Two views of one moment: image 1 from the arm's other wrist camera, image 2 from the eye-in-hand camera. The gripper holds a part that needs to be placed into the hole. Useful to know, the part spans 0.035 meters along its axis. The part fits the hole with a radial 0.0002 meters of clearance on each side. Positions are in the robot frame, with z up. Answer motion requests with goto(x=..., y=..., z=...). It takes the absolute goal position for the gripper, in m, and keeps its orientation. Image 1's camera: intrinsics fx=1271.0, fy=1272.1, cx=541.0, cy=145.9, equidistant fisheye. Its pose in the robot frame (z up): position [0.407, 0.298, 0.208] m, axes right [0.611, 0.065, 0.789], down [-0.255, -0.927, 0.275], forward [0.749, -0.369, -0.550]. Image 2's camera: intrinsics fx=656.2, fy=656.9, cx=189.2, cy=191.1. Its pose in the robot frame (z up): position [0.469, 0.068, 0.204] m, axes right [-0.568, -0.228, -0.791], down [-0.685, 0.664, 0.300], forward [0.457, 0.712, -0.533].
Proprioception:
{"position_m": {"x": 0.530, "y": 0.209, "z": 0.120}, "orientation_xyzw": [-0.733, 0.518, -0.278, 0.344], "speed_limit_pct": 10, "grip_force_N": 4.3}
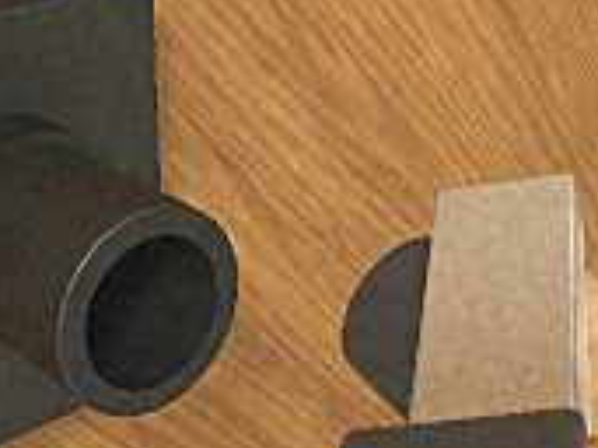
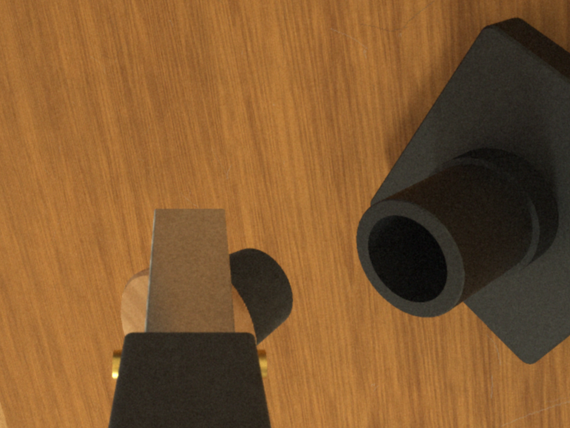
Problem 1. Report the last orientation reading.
[-0.733, 0.518, -0.278, 0.344]
